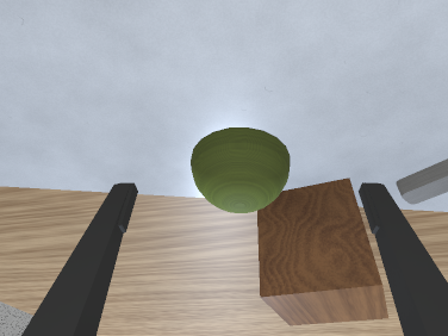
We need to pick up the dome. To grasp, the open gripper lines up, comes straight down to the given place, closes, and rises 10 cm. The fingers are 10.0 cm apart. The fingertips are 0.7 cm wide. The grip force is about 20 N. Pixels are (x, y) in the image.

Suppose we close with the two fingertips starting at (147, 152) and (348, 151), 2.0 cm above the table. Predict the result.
The fingers miss it, and close on air.
